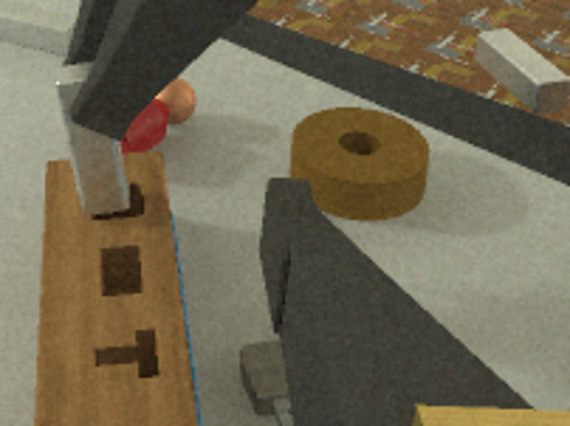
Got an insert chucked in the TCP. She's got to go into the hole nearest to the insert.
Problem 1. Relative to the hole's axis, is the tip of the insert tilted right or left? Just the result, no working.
Right
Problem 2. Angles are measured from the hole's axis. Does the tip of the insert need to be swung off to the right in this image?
No.
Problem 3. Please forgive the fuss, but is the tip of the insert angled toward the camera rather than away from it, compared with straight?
Yes
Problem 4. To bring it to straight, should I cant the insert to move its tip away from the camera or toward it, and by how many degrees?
Tip away from the camera, 10°
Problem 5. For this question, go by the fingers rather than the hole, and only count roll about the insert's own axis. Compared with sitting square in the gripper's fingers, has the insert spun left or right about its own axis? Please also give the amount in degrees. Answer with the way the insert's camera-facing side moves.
12° left
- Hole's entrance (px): (116, 200)
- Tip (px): (106, 202)
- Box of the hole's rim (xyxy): [89, 181, 145, 220]
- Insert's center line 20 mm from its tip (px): (93, 139)
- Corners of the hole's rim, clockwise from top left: (89, 186), (141, 181), (145, 215), (90, 220)
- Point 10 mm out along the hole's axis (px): (113, 172)
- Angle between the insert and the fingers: 38°
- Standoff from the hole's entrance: 1.6 mm
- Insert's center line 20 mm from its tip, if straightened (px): (98, 144)
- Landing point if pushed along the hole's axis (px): (106, 206)
